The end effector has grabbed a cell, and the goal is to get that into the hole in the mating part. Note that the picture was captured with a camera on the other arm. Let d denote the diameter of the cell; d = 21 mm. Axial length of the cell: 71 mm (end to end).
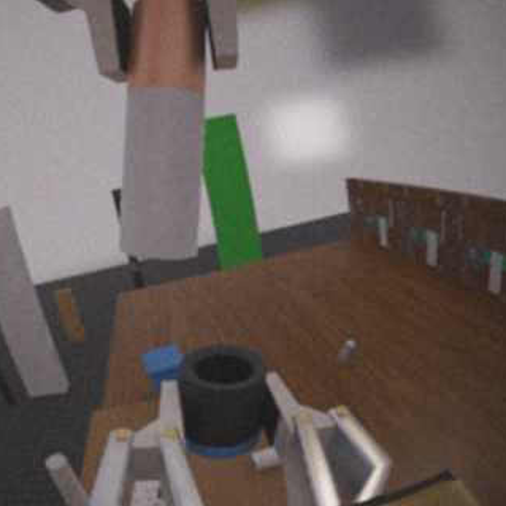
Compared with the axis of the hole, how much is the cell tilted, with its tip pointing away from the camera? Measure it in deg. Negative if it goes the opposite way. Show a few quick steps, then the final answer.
If it were straight, the cell would be seen about 77° from end-on
It's seen about 81° from end-on
Its back end leans 81 - 77 = 4° away from the camera, so its tip points toward the camera
Final answer: -4

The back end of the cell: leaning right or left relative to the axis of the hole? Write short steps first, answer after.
Tip at (157, 252)
50 mm back along its center line: (167, 70)
If it were straight, that would be at (148, 65)
The difference has a component of 16.7 px right
At about 3.76 px/mm, that's 16.7 / 3.76 = 4.4 mm
Its back end leans asin(4.4 / 50) = 5° that way, so its tip points left
Final answer: right

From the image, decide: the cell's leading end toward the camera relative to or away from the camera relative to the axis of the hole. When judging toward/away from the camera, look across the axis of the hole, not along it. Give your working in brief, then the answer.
Tip at (157, 252), hole at (224, 364)
Gap along the axis ≈ 49.4 mm
Pushed straight in, it lands at (162, 403)
Its miss has a component of 39.7 px toward the camera
Scale that way ≈ 1.59 px/mm
Offset = 39.7 / 1.59 = 25.0 mm
Final answer: toward

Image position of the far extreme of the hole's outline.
(222, 350)

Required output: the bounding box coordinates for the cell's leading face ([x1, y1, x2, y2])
[118, 246, 196, 260]

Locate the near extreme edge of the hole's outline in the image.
(225, 381)

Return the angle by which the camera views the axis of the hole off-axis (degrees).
59

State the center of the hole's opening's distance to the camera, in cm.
13.9 cm

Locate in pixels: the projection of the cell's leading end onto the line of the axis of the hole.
(228, 234)
